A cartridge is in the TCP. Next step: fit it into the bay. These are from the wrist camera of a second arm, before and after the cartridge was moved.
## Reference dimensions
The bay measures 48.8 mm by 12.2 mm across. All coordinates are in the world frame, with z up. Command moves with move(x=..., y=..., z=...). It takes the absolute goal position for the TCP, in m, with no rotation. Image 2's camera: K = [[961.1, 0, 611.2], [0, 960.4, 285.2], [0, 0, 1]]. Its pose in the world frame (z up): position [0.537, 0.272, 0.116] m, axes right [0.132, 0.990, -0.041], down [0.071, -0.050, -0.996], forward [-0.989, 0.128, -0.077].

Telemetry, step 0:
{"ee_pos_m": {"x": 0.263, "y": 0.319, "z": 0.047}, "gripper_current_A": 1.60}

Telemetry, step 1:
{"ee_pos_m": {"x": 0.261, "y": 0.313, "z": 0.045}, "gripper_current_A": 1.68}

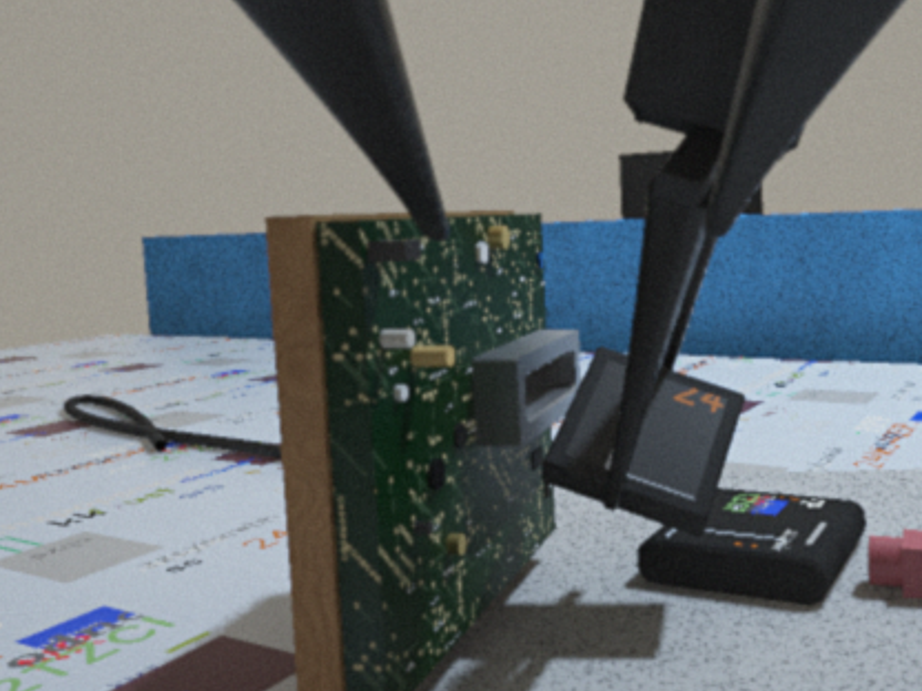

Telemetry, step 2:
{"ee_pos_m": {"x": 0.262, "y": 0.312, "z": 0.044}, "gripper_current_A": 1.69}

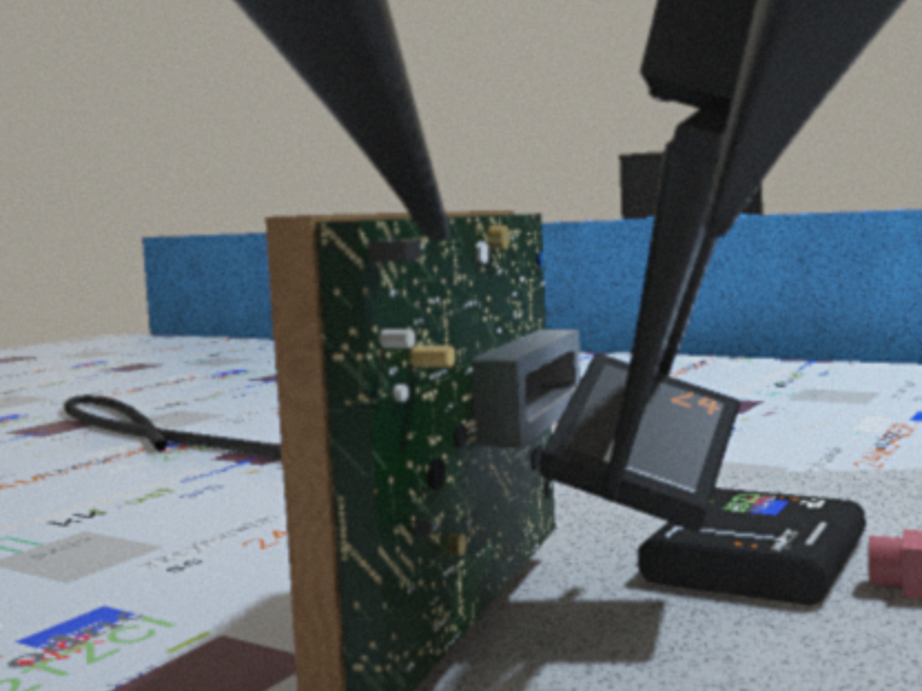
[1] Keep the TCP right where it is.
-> move(x=0.262, y=0.312, z=0.044)

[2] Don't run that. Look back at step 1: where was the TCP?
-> {"x": 0.261, "y": 0.313, "z": 0.045}

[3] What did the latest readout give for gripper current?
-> 1.69 A
